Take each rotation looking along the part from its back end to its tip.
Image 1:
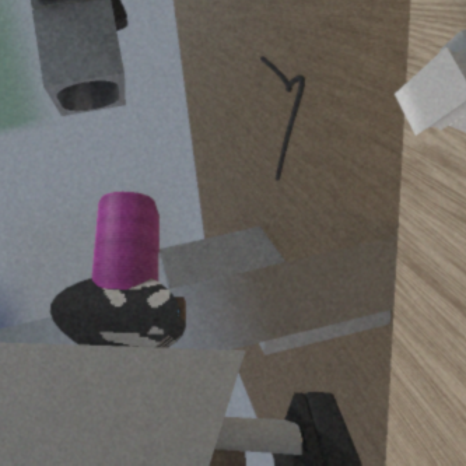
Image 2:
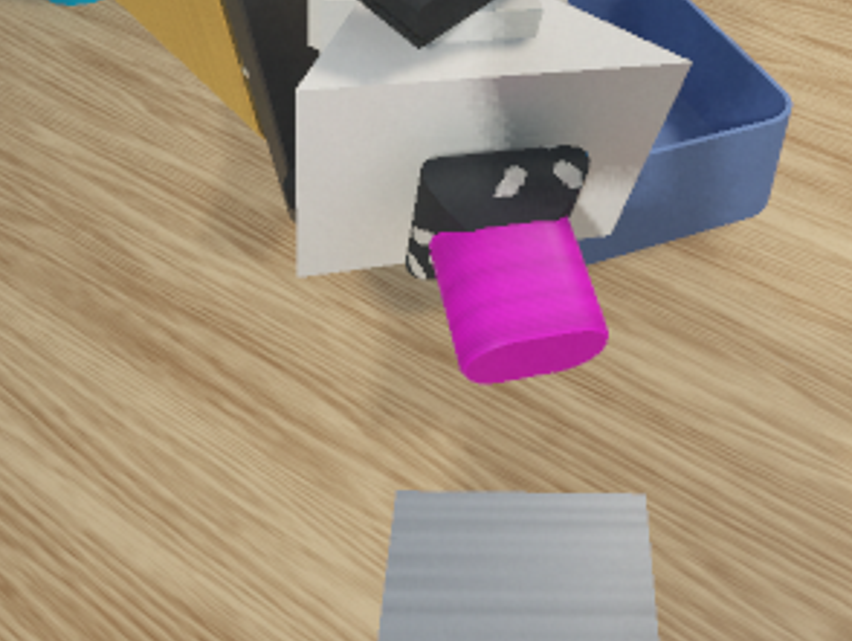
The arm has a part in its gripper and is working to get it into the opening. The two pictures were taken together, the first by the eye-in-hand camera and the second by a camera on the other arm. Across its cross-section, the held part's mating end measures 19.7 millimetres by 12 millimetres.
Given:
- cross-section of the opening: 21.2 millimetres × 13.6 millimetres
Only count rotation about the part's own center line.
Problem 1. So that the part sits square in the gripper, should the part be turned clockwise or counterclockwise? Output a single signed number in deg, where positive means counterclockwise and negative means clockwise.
-8
